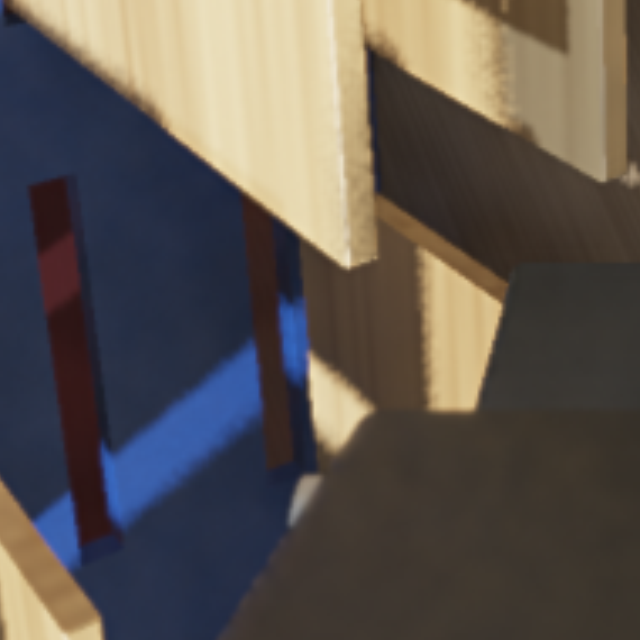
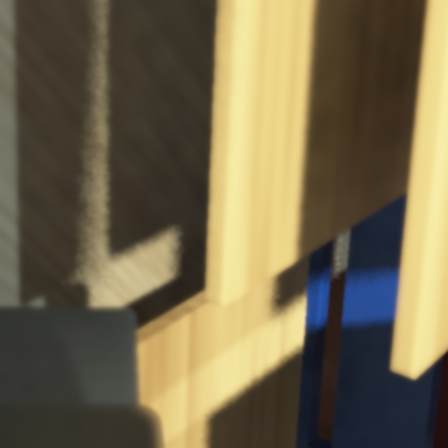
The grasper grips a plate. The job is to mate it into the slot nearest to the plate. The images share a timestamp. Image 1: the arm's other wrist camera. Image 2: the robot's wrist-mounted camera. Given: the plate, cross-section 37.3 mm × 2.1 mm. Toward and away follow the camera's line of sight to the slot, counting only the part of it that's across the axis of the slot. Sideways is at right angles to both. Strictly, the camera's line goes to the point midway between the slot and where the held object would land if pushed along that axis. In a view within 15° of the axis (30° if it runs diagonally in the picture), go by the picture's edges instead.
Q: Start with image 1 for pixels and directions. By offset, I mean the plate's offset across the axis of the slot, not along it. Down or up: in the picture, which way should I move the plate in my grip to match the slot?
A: down
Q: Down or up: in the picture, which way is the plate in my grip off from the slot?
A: up
